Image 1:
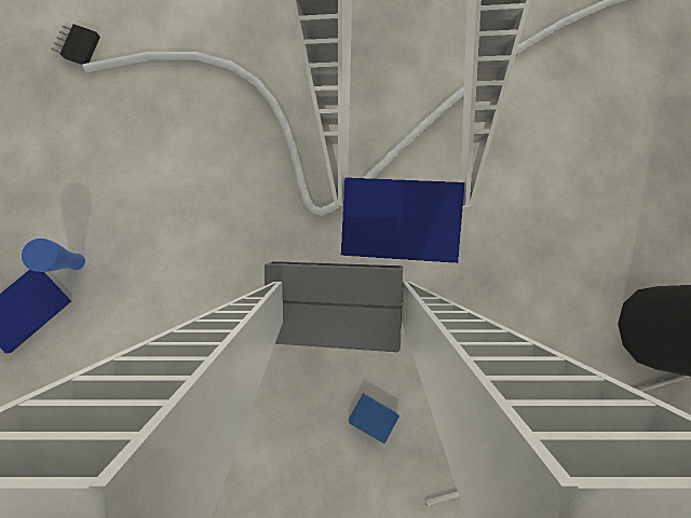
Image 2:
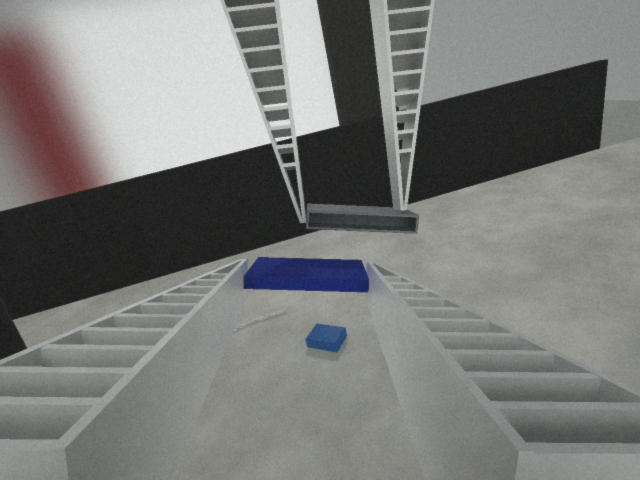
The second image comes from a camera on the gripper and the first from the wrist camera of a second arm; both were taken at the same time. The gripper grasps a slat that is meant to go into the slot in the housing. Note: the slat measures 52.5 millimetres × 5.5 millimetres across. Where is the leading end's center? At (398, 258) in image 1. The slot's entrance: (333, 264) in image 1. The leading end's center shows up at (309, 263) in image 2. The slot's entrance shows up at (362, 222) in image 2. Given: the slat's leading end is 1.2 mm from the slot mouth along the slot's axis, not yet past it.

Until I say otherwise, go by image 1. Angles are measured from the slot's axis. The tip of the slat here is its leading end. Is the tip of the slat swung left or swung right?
It's swung left.
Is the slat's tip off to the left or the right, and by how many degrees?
The left, 2°
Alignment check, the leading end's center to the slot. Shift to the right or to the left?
Left
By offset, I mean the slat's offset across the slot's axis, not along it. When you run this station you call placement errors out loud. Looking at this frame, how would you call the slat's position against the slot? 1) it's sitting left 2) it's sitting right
2
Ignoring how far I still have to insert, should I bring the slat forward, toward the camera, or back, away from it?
I should bring it forward.
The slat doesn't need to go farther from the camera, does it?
No, it doesn't.
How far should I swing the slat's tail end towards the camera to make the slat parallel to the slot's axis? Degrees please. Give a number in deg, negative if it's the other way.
0
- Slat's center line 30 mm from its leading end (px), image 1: (402, 192)
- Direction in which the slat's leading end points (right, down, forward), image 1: [-0.05, 0.99, 0.11]
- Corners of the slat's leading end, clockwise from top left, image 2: (258, 256), (361, 259), (361, 270), (258, 267)
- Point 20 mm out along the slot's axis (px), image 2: (368, 228)
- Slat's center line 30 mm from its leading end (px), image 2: (306, 280)
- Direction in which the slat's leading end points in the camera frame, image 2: [0.02, -0.19, 0.98]
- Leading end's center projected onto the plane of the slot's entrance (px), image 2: (309, 262)
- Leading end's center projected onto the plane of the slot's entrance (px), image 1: (398, 261)
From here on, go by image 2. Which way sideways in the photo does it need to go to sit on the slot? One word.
right
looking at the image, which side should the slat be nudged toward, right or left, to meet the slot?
right
